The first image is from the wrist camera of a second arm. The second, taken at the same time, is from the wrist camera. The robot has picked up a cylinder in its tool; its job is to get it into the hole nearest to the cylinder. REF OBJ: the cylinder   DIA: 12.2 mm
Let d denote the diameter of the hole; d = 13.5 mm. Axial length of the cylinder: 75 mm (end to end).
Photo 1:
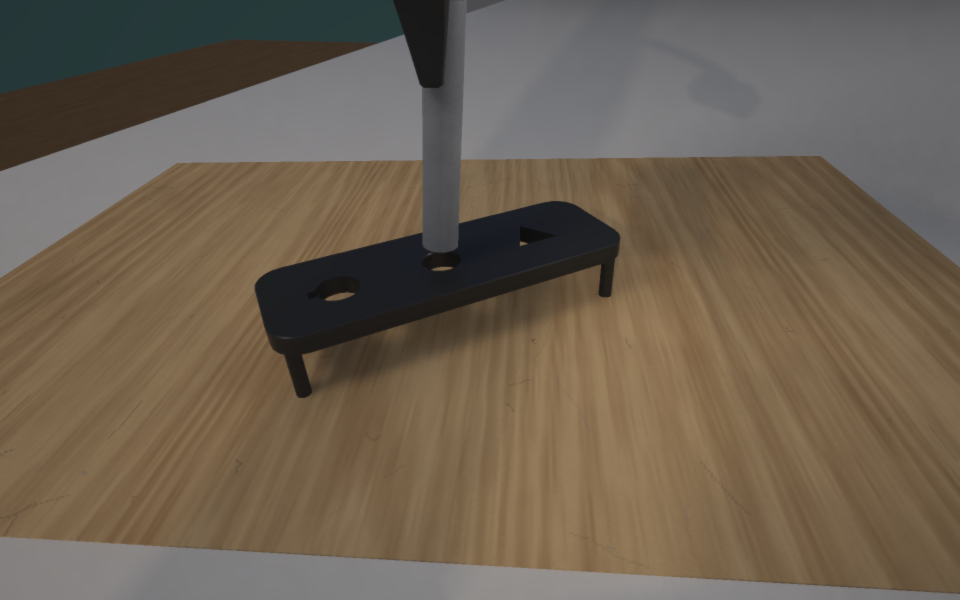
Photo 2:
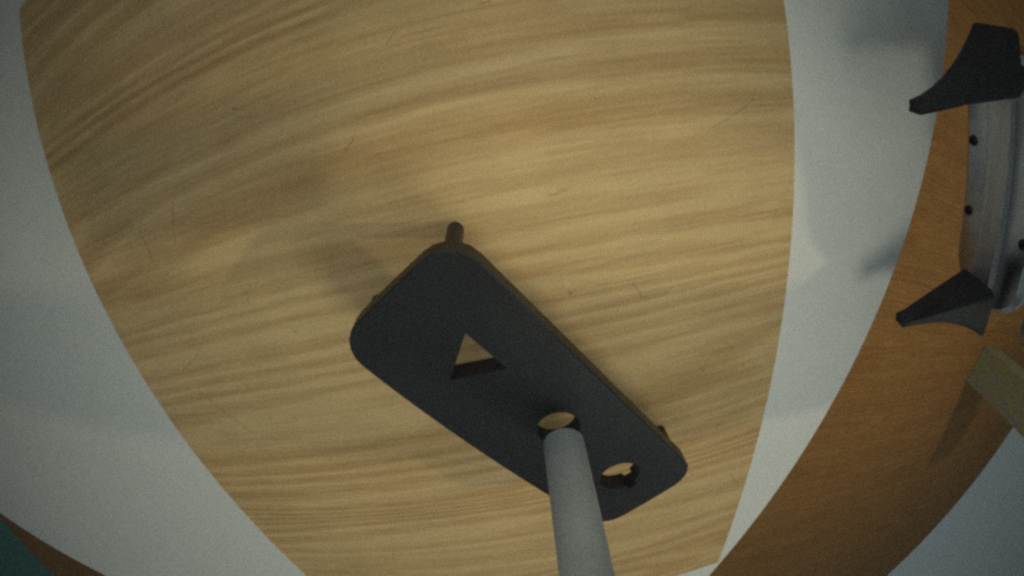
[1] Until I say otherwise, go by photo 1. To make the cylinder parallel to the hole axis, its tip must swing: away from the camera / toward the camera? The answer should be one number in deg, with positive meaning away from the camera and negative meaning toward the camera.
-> 1
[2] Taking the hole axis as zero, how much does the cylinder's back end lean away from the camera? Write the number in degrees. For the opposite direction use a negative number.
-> 1
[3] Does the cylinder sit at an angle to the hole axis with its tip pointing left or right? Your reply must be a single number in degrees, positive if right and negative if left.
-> -6
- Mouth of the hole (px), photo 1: [441, 260]
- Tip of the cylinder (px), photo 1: [440, 244]
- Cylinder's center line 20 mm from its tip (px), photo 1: [441, 189]
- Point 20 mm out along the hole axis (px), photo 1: [436, 207]
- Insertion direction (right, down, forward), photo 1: [0.04, 0.83, 0.56]
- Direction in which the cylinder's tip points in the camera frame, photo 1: [-0.05, 0.84, 0.54]
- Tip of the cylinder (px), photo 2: [563, 443]
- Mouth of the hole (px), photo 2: [558, 429]
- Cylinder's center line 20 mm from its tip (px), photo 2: [572, 492]
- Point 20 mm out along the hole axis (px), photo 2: [568, 478]
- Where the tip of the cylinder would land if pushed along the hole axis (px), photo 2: [560, 427]
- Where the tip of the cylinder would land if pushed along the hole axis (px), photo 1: [442, 261]
